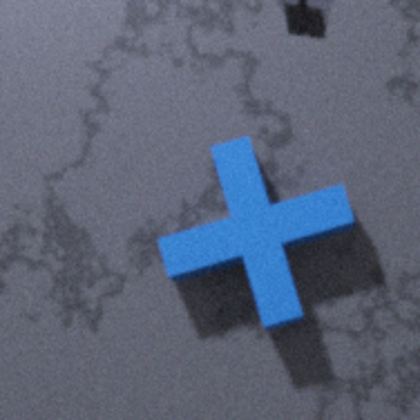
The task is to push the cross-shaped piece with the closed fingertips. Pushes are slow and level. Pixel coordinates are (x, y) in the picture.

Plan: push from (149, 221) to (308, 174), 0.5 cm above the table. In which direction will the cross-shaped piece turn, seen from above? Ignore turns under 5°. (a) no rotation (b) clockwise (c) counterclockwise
b
